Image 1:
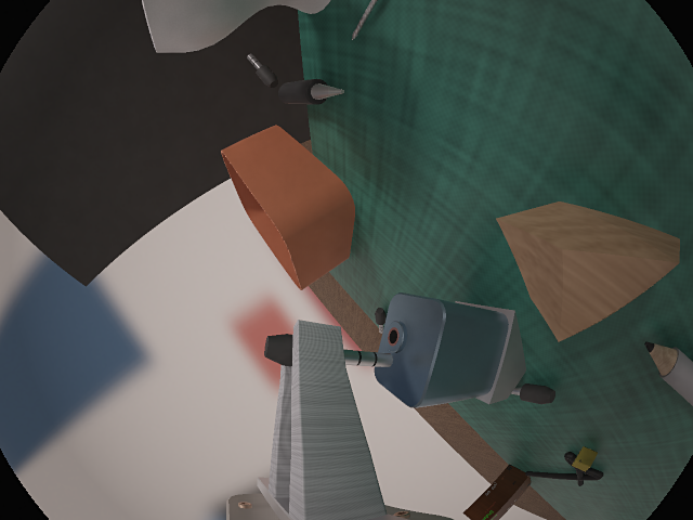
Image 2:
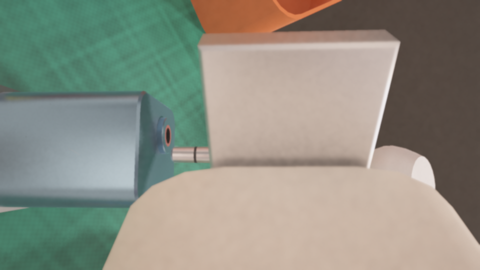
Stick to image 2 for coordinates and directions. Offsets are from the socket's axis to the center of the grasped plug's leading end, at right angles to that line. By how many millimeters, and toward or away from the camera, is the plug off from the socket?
10 mm toward the camera.

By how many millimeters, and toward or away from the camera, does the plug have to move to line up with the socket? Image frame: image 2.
10 mm away from the camera.

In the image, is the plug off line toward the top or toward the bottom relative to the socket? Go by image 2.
Toward the bottom
